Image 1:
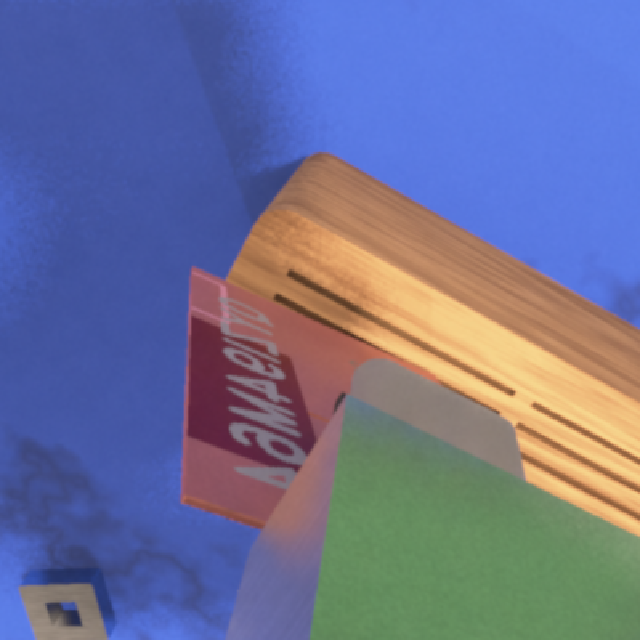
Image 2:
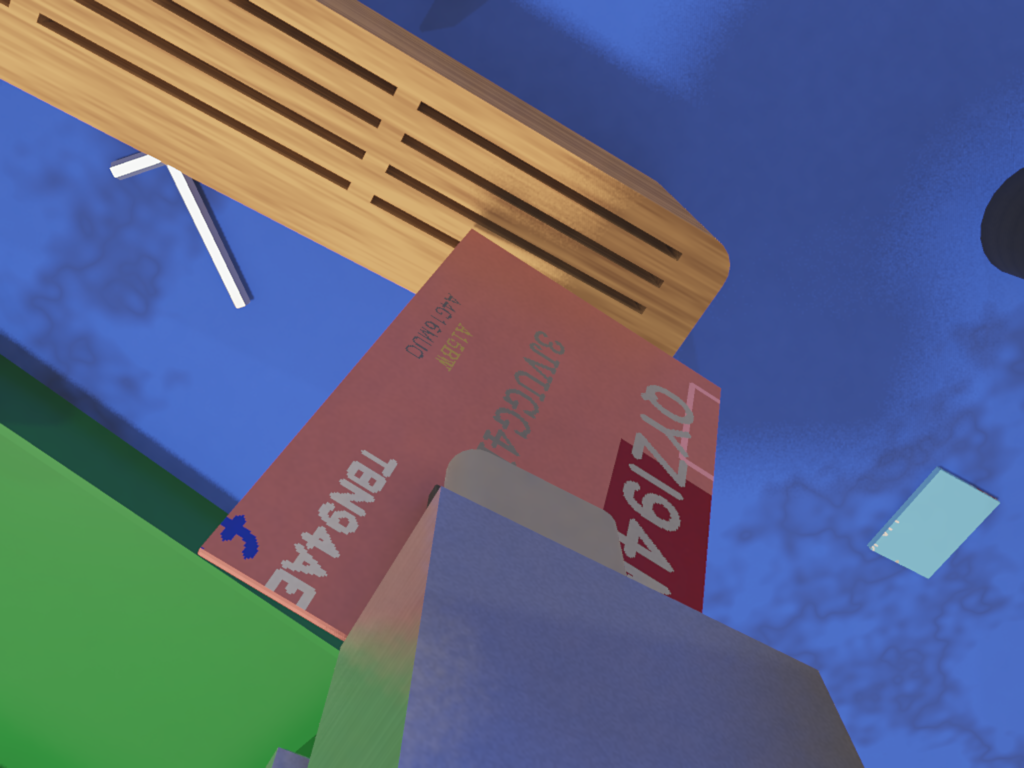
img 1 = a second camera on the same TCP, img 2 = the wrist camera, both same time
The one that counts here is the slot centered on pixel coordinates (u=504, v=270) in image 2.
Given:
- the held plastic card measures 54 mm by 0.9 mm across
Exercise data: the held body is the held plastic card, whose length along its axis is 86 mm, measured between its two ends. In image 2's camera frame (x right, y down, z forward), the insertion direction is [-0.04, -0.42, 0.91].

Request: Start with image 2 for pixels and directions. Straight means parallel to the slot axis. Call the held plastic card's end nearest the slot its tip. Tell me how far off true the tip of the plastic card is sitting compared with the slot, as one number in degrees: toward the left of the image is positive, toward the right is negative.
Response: -18°
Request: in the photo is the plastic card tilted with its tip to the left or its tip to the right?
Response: right
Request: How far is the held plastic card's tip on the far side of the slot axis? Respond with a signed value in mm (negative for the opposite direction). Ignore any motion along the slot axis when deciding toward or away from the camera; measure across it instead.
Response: 10
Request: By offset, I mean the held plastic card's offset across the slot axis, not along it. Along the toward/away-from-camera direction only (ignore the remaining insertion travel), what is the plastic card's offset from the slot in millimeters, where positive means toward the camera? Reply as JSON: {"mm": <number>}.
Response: {"mm": -10}
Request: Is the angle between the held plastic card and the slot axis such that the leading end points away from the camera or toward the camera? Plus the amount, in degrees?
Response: Toward, 2 deg
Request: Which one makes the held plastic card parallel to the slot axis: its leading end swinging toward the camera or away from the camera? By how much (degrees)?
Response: Away, 2 deg
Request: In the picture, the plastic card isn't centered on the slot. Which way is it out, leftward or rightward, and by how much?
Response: Rightward, 14 mm
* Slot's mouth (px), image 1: [404, 335]
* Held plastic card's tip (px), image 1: [319, 325]
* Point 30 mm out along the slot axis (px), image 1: [394, 407]
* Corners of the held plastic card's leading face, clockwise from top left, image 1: [199, 269], [428, 371], [426, 375], [197, 273]
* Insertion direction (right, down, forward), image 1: [0.04, -0.38, 0.93]
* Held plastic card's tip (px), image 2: [596, 310]
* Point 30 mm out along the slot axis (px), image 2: [511, 328]
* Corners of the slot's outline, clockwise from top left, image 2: [377, 196], [626, 331], [621, 338], [373, 204]
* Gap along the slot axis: 8 mm
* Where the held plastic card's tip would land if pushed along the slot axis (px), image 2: [591, 296]
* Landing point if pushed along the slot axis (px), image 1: [325, 310]
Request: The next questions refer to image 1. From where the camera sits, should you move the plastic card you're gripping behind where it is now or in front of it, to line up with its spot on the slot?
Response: Behind
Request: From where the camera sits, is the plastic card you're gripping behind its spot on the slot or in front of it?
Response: In front
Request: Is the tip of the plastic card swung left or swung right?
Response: It's swung left.
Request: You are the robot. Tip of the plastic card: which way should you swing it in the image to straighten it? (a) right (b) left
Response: a
